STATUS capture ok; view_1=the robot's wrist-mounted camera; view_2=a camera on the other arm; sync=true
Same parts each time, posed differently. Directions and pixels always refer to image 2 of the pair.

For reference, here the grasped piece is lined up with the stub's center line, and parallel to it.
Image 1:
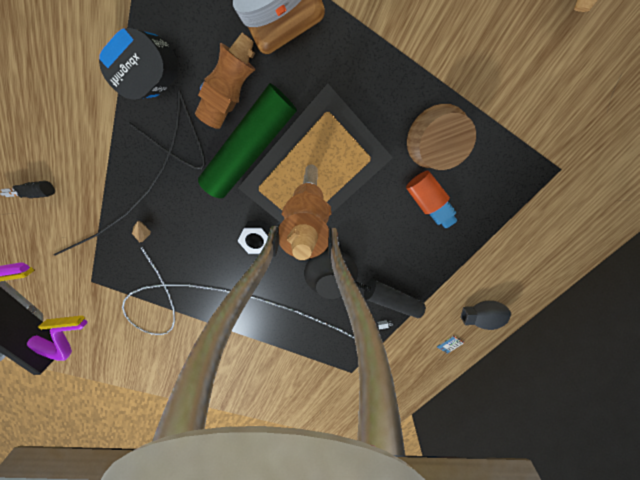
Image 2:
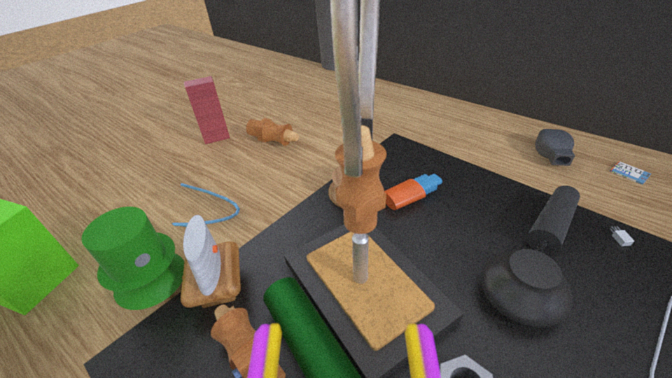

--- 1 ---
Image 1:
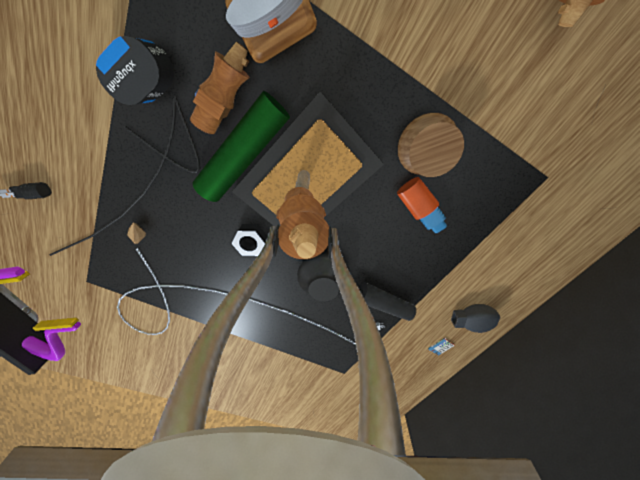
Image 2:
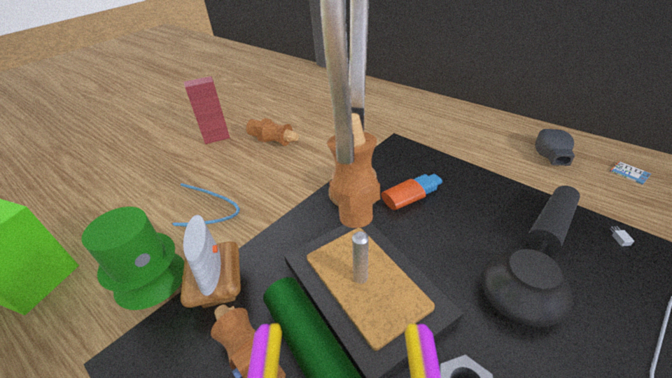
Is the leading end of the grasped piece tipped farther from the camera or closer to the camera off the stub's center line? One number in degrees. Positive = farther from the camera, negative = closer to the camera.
-7.4

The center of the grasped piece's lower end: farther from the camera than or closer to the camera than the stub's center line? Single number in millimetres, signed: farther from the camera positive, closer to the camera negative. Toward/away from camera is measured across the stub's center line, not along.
+1.1

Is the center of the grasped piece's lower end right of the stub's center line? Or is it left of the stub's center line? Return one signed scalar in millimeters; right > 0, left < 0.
-2.8
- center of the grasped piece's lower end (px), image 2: (356, 217)
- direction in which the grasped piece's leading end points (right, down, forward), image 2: [0.08, 0.83, 0.55]

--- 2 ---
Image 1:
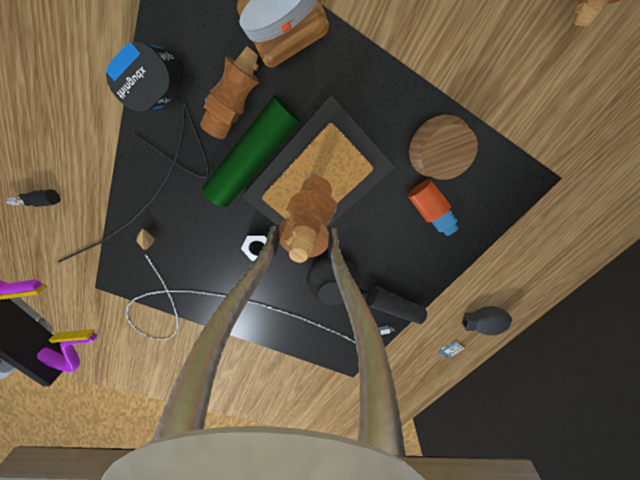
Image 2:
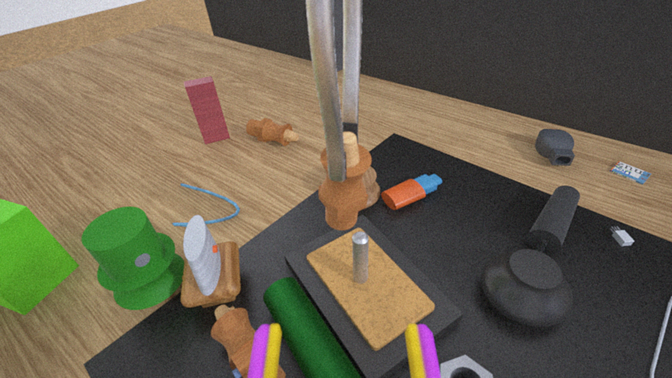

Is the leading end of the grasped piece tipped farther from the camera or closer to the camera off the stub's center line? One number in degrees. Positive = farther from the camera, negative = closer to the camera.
+7.6

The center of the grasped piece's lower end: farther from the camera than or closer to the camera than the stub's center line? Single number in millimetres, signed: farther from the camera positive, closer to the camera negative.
+6.0

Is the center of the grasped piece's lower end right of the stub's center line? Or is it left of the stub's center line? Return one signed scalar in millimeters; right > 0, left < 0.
-13.2
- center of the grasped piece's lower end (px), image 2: (341, 217)
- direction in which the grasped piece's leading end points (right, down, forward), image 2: [-0.04, 0.66, 0.75]

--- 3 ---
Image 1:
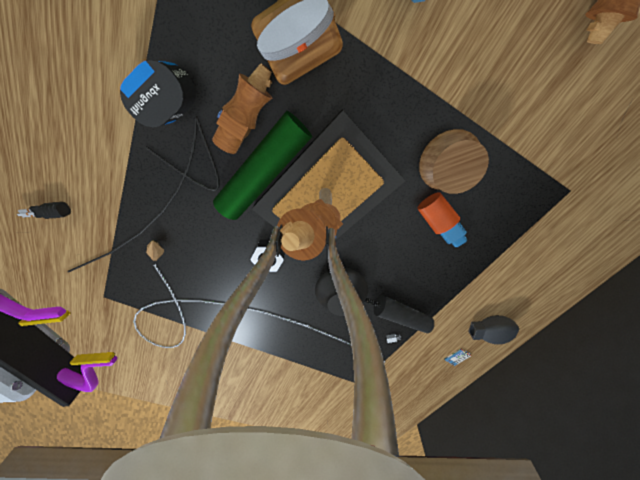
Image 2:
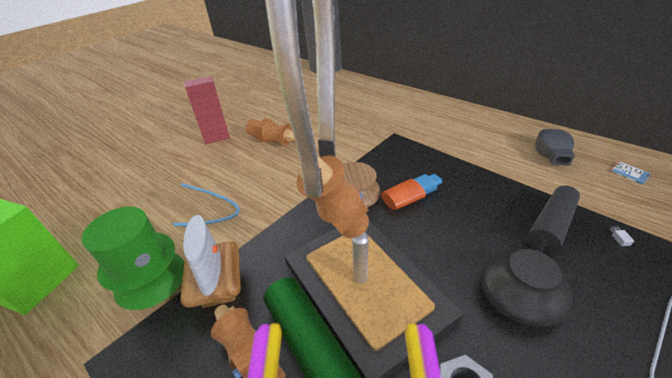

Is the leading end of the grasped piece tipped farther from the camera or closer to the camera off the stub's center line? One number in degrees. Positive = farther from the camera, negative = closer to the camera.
+12.5

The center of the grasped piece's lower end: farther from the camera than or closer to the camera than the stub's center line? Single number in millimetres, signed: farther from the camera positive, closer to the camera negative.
+1.1

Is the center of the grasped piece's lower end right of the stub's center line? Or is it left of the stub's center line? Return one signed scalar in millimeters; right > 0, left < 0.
-4.7
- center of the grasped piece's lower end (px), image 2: (353, 224)
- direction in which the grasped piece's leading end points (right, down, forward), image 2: [0.38, 0.55, 0.74]

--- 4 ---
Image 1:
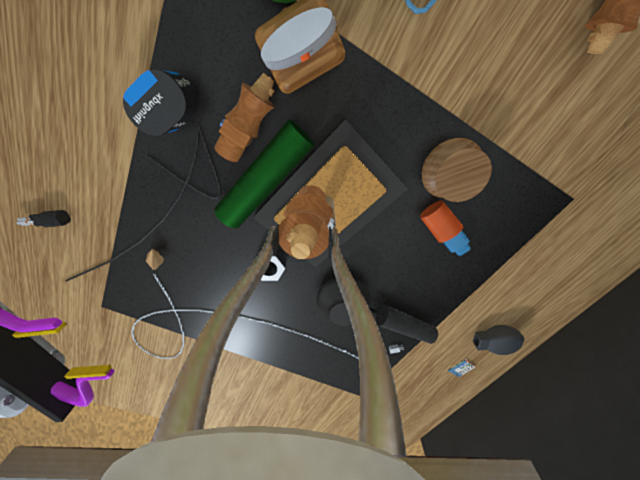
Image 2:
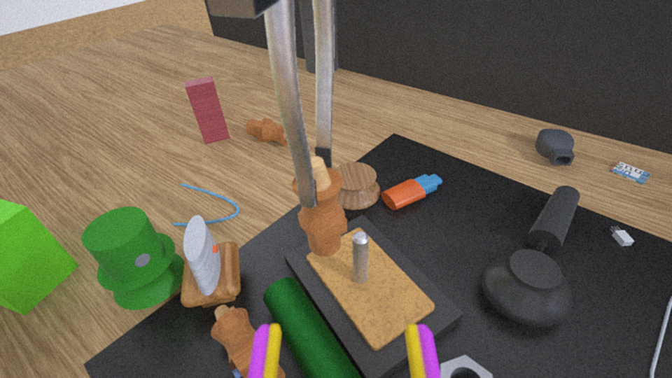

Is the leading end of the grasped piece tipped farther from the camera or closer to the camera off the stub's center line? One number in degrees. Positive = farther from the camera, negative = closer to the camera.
+2.1

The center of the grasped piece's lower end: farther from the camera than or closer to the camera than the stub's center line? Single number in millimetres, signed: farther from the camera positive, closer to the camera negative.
-7.2

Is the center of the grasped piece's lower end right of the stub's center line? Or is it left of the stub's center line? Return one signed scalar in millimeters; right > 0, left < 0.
-24.8
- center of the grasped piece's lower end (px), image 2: (325, 243)
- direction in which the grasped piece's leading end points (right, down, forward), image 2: [0.06, 0.73, 0.69]
